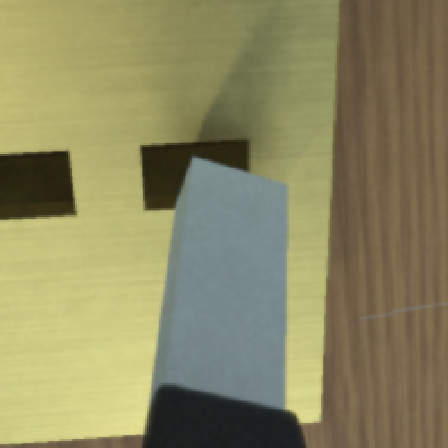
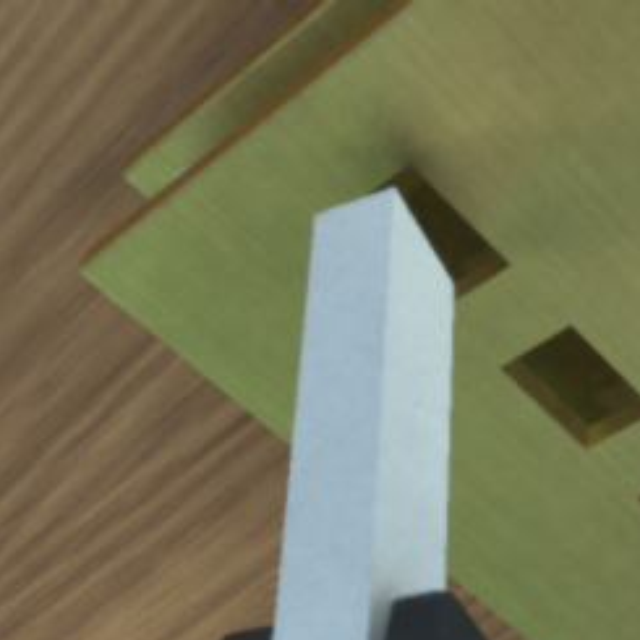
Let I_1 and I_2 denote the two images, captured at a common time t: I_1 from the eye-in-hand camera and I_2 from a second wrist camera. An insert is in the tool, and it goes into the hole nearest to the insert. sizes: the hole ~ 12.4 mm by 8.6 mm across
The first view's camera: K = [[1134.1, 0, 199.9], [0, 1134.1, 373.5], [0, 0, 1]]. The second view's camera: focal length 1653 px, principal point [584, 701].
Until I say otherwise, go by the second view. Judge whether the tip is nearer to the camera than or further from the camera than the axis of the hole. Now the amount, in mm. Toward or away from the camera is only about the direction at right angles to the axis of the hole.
Nearer, 1.9 mm
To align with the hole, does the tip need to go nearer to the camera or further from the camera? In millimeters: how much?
Further, 1.9 mm
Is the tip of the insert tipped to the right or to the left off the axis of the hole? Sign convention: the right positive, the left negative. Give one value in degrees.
-8
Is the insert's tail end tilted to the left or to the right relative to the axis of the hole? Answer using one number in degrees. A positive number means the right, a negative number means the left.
8
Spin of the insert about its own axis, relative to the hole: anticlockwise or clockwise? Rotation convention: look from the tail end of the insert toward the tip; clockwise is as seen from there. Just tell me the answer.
Clockwise
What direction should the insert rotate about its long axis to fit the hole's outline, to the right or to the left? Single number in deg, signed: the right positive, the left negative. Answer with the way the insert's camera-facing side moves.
-19
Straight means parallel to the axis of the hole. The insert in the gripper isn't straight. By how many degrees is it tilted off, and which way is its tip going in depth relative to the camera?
2°, tip toward the camera
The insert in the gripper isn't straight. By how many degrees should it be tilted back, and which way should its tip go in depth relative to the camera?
2°, tip away from the camera
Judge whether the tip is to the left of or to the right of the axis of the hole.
Left
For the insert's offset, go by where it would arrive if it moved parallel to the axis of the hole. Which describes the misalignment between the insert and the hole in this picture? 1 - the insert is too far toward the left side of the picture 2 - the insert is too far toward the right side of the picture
1
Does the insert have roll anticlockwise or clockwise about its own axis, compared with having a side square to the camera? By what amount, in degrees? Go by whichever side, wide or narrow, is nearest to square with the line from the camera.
Anticlockwise, 30 degrees
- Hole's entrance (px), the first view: [196, 175]
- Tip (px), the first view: [230, 196]
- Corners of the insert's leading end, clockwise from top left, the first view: [192, 156], [287, 184], [267, 233], [175, 208]
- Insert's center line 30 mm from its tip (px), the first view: [216, 382]
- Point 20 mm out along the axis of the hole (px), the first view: [208, 276]
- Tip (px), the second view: [385, 250]
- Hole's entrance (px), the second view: [425, 240]
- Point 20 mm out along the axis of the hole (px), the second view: [385, 401]
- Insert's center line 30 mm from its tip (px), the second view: [368, 536]
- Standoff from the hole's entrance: 5.1 mm
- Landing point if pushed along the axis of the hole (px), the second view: [396, 212]
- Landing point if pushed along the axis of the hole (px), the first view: [226, 173]
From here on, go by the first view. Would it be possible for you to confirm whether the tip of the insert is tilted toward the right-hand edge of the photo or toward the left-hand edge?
It is tilted toward the right-hand edge.
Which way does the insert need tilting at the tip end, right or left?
Left
